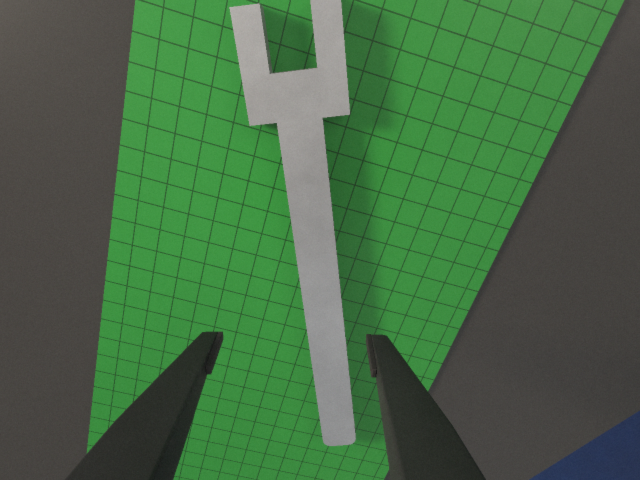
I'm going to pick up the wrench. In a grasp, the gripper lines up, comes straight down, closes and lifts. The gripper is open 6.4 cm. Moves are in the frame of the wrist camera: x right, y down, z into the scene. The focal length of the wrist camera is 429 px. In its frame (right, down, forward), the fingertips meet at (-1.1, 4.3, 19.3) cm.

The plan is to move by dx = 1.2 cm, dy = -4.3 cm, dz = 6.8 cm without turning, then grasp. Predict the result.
It's held firmly, and lifts cleanly.

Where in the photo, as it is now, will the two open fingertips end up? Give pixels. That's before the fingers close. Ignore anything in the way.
(268, 238) and (373, 240)
